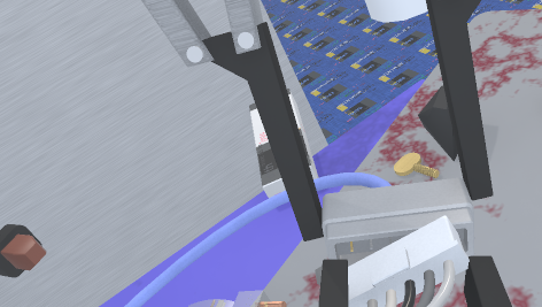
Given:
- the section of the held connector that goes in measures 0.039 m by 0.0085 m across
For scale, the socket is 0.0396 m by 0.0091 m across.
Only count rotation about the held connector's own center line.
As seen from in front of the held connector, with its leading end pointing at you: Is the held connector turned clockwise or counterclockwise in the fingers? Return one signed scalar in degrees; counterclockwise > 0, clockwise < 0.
-31

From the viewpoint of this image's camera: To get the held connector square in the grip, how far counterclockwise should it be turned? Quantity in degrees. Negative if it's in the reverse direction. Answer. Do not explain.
-31

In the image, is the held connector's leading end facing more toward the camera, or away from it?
Away

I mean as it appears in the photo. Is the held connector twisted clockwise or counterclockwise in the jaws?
Counterclockwise
